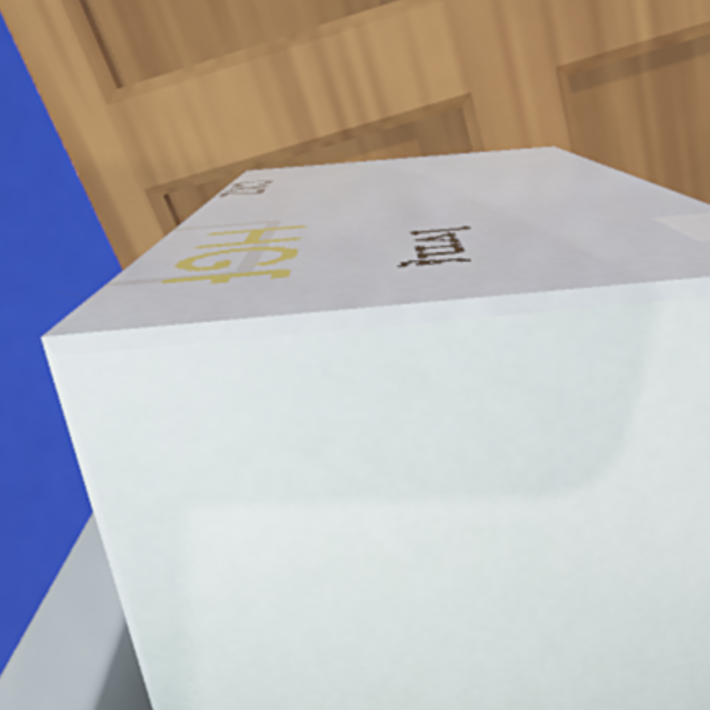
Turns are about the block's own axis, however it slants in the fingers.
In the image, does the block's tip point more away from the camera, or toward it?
Away

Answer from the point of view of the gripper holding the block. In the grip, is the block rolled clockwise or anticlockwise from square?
Anticlockwise

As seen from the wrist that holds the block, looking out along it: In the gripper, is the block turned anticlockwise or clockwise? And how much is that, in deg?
3.8° anticlockwise

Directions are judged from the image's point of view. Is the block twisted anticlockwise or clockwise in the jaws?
Anticlockwise

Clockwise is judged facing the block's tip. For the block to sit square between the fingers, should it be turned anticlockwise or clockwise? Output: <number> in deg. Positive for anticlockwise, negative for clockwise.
3.8
